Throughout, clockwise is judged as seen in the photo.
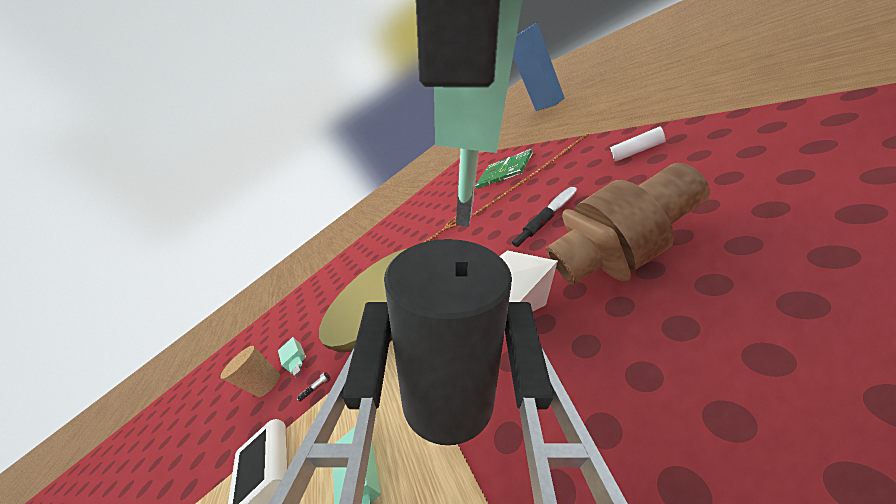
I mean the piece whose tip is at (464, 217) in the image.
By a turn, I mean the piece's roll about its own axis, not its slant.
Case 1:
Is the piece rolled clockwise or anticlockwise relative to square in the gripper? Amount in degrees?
Clockwise, 5 degrees
